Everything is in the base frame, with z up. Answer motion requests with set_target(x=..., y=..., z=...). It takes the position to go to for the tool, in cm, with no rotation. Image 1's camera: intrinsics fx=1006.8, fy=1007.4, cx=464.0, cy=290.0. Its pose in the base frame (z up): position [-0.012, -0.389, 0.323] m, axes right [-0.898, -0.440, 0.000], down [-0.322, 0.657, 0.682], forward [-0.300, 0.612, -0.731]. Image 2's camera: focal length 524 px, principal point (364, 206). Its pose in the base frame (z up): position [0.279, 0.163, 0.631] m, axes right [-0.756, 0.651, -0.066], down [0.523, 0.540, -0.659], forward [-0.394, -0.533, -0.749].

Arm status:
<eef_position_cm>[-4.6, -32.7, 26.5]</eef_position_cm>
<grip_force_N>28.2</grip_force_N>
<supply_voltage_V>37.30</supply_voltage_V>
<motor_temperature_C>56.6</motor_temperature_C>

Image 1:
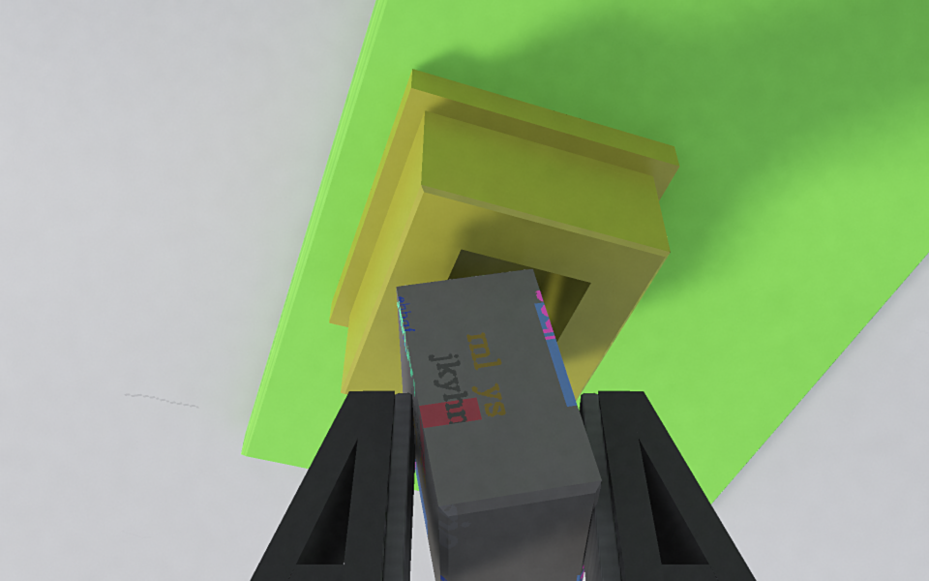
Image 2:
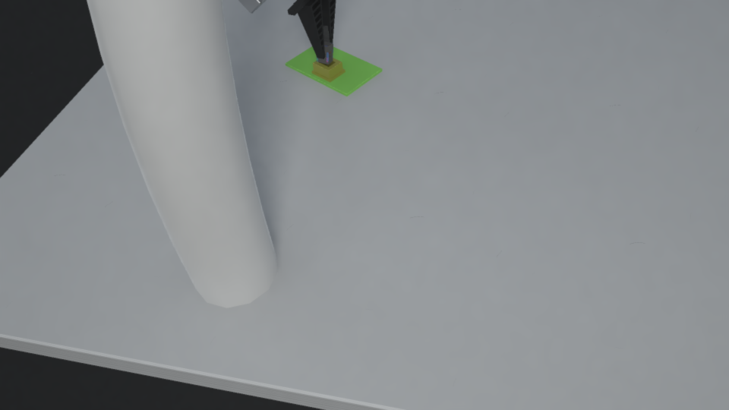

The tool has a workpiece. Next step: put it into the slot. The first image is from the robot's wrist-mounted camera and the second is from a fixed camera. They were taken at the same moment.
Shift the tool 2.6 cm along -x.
set_target(x=-7.2, y=-32.7, z=26.5)
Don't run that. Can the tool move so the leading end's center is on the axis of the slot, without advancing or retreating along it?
set_target(x=-5.0, y=-32.7, z=26.5)
